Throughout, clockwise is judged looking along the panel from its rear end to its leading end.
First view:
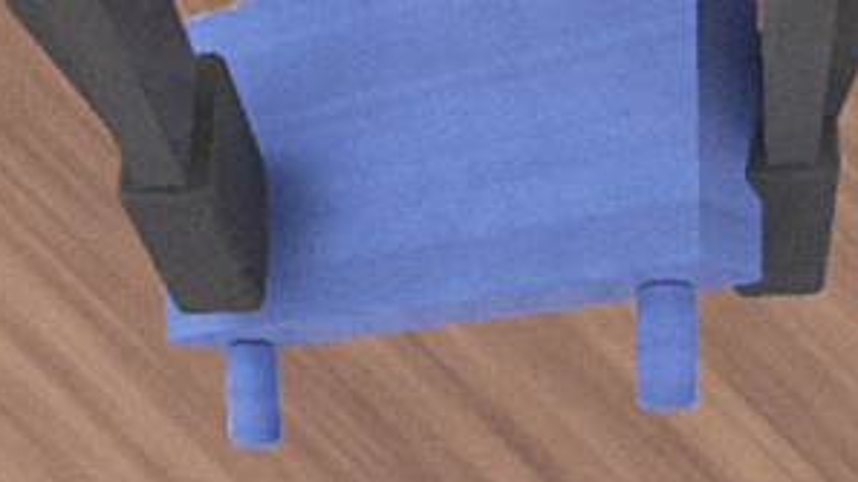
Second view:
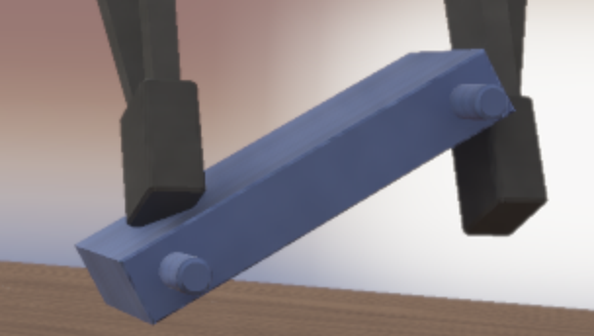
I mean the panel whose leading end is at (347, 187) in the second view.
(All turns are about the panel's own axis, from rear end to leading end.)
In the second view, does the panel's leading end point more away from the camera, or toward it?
toward
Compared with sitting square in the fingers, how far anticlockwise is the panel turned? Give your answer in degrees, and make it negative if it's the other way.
-31
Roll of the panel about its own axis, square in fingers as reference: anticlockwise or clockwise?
clockwise
